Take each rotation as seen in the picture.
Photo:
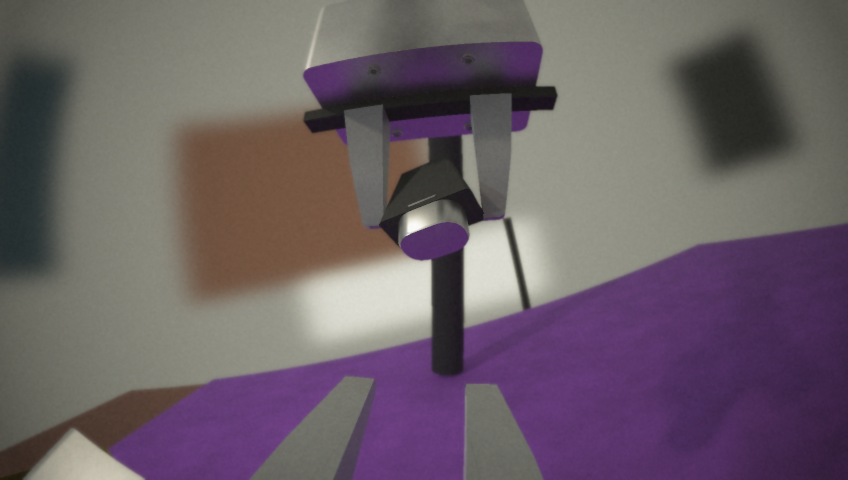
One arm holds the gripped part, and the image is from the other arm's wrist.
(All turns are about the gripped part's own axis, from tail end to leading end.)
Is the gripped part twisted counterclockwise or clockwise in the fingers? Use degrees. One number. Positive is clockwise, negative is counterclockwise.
-19
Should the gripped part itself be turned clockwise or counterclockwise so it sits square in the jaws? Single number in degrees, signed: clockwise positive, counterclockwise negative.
19
